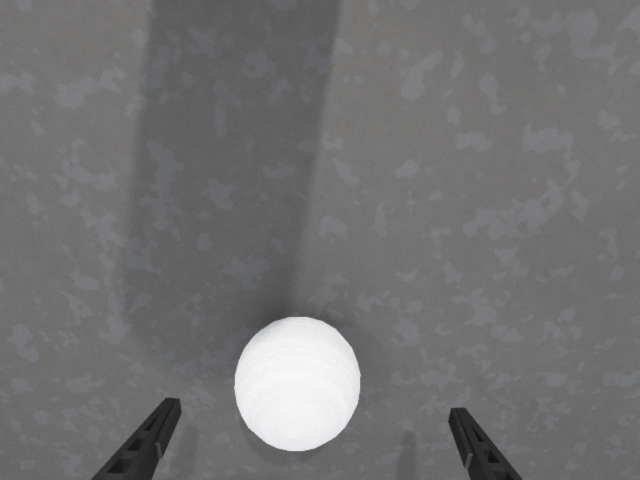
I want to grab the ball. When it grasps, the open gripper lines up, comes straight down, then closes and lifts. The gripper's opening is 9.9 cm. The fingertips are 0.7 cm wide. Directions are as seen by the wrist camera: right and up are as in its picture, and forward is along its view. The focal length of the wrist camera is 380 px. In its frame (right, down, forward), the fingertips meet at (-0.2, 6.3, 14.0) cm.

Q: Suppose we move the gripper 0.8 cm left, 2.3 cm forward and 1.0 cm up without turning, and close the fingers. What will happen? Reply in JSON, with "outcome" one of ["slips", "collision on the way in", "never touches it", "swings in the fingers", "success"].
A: {"outcome": "success"}
